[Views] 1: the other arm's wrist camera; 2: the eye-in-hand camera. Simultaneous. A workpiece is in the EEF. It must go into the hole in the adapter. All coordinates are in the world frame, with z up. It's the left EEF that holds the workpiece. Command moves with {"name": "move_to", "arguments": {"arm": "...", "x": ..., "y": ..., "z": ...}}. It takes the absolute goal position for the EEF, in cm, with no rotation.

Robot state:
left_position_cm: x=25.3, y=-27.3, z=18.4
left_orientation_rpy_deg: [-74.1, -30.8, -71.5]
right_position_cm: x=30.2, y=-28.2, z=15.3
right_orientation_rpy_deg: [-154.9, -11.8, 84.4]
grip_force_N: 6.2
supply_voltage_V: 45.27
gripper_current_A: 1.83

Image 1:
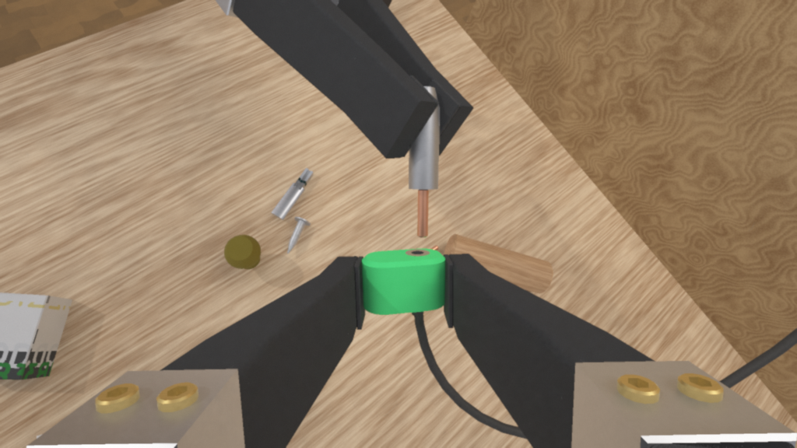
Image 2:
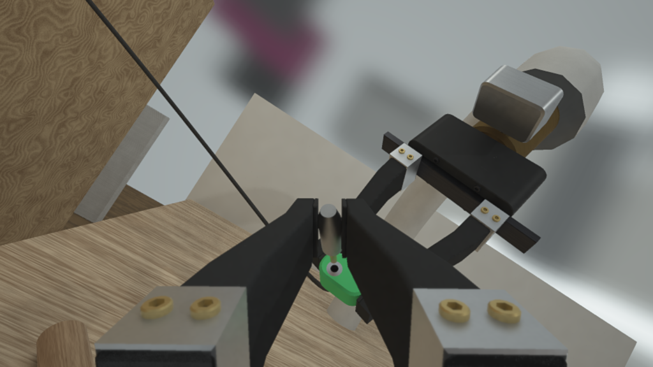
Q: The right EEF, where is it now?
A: x=30.2, y=-28.2, z=15.3

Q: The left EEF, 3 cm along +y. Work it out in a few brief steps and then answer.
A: Now at x=25.3, y=-27.3, z=18.4
Move by x=0.0, y=3.0, z=0.0
x: 25.3 + 0.0 = 25.3
y: -27.3 + 3.0 = -24.3
z: 18.4 + 0.0 = 18.4
=> {"name": "move_to", "arguments": {"arm": "left", "x": 25.3, "y": -24.3, "z": 18.4}}
